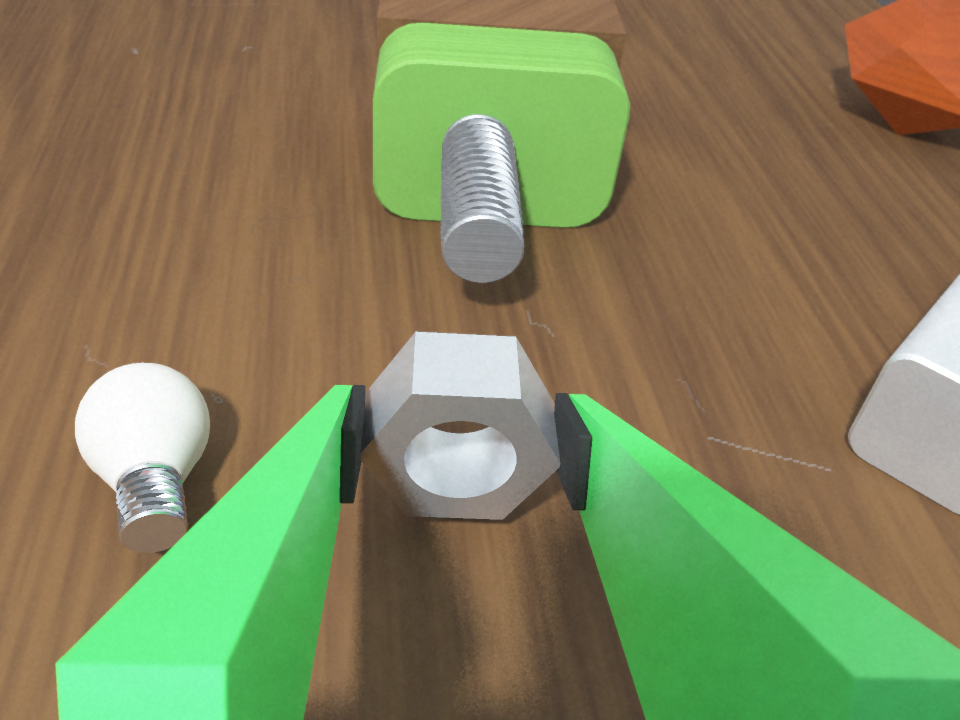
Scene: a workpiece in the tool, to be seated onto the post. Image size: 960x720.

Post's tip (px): (483, 251)
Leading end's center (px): (460, 396)
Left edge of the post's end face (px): (444, 252)
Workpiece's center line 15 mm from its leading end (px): (460, 453)

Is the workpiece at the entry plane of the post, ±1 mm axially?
No
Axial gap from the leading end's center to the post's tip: 45 mm
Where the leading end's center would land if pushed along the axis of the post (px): (457, 258)
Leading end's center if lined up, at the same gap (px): (490, 389)

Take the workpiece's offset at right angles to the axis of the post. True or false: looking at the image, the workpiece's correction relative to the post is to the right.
True

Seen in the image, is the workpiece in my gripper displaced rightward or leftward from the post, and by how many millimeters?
Leftward, 6 mm

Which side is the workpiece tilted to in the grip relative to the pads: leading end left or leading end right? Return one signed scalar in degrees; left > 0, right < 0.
-1

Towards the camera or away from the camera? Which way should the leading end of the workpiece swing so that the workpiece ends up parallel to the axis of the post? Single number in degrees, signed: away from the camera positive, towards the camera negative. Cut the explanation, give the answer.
-2

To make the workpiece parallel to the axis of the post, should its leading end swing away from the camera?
No

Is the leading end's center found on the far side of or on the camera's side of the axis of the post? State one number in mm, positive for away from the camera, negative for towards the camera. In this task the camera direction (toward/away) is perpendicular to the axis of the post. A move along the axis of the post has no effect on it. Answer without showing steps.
2

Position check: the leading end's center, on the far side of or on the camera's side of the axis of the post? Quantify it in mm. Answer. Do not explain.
Far side, 2 mm
